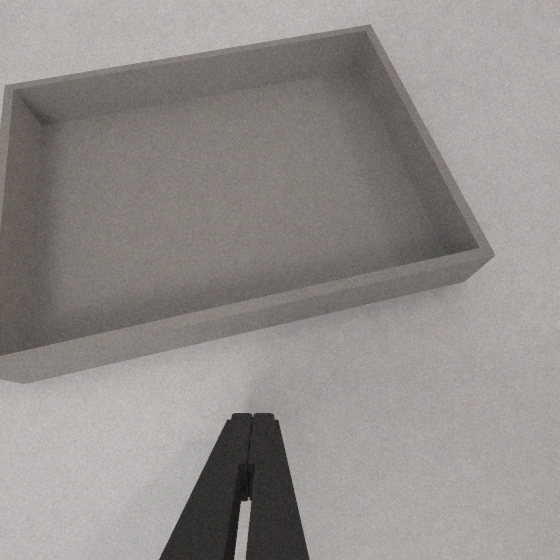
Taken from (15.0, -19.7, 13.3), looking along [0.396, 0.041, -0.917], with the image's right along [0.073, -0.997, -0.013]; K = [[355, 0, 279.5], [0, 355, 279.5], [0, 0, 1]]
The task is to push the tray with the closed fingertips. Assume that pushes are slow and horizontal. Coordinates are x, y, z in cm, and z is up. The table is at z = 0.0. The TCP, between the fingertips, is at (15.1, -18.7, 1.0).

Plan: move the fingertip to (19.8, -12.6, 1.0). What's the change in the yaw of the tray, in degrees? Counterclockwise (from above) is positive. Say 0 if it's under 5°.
-19

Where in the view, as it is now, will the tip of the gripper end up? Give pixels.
(107, 283)

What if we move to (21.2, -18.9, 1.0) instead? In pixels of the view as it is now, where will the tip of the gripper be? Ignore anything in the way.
(275, 260)

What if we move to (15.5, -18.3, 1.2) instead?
(243, 415)
